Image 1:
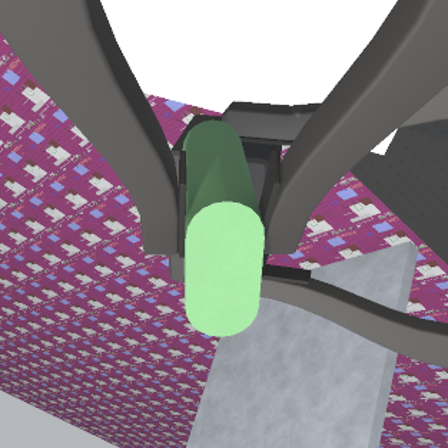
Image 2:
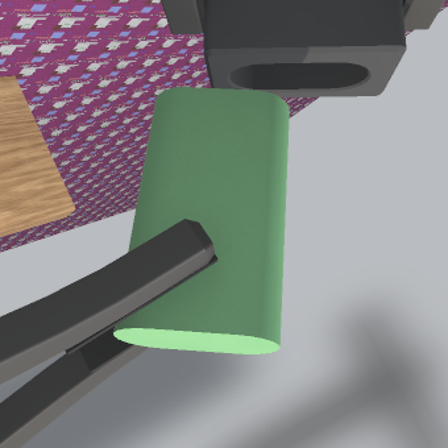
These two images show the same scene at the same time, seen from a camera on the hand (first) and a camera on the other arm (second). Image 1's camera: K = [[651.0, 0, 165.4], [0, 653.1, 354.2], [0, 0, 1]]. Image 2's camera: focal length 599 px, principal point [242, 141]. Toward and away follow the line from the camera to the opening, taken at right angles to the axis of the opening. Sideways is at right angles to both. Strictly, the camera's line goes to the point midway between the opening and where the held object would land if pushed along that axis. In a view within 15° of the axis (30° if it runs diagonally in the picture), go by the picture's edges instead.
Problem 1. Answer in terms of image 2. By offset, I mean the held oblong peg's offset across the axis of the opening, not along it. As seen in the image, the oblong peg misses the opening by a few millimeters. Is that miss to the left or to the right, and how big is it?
To the left, 17 mm
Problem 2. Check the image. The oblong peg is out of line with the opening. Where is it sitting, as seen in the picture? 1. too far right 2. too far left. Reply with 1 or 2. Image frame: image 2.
2
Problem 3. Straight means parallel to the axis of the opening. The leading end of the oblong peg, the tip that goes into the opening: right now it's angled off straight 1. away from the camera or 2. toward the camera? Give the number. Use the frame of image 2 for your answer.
1
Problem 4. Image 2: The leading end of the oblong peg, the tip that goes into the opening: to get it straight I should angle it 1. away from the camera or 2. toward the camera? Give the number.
2
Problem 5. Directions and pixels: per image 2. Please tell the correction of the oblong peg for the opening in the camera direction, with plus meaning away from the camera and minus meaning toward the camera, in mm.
+1 mm
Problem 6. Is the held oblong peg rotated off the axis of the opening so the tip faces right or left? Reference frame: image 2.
Right
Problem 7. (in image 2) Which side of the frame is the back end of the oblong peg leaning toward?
Left
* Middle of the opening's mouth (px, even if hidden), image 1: [212, 225]
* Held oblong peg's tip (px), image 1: [211, 179]
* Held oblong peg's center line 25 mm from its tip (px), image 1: [216, 219]
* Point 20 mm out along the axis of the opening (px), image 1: [196, 261]
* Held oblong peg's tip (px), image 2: [222, 108]
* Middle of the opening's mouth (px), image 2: [298, 78]
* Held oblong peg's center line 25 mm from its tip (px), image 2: [210, 210]
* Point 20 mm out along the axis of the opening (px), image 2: [301, 164]
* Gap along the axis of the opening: 7 mm
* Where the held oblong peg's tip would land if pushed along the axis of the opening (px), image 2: [222, 78]
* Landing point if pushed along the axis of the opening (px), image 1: [217, 167]
